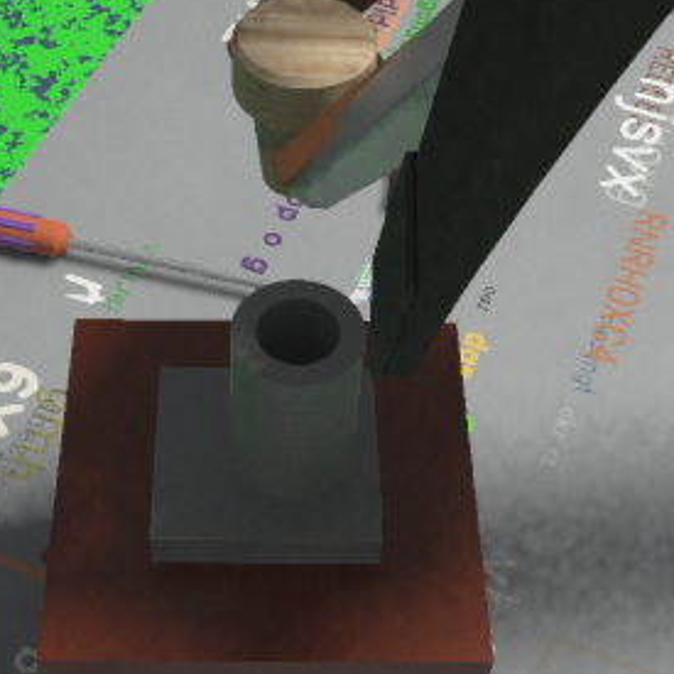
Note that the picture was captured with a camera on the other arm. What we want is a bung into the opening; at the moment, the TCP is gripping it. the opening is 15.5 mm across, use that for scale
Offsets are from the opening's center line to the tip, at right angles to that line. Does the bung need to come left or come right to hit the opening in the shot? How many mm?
Right, 0.9 mm

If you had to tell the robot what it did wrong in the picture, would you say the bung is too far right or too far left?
I'd say it's too far left.

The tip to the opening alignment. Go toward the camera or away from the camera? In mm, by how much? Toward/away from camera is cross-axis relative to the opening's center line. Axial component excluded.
away, 0.3 mm

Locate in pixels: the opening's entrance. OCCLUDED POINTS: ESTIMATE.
(298, 331)

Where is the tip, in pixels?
(300, 172)

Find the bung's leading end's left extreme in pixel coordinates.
(262, 170)

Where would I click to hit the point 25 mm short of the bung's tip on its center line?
(304, 39)

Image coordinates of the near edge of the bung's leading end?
(298, 199)

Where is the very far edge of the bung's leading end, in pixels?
(301, 146)

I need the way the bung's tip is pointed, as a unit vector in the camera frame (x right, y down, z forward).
[-0.01, 0.60, 0.80]

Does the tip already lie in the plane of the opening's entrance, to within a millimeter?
no

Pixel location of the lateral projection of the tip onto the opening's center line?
(305, 171)

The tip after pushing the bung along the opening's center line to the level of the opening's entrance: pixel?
(293, 332)
